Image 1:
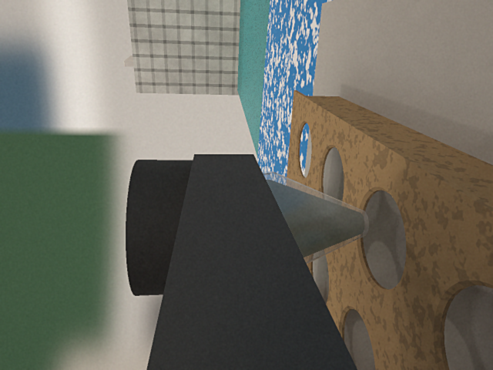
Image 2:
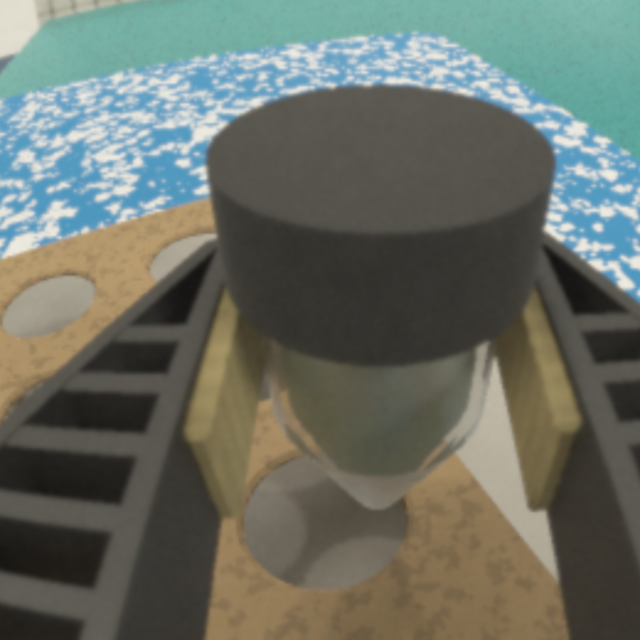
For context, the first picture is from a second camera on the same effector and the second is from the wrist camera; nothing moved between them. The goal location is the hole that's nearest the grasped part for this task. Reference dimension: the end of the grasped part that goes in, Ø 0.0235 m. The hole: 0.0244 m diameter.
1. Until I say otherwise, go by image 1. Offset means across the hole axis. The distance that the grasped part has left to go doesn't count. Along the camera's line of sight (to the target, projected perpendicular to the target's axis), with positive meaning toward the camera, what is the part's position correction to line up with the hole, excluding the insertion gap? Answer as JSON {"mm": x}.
{"mm": -7}
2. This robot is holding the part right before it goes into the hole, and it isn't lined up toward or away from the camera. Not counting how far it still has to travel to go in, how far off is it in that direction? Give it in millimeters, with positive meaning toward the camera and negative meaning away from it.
+7 mm
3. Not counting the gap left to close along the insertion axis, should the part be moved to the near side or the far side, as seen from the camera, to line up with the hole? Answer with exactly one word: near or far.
far
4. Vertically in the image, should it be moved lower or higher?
Lower
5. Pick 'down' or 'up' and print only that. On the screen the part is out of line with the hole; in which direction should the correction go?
down
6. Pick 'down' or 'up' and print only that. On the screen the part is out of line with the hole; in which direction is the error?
up
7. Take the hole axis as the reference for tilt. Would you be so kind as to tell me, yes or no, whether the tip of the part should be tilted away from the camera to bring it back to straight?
No
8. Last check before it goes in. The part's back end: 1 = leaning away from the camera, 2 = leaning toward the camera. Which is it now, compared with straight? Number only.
2
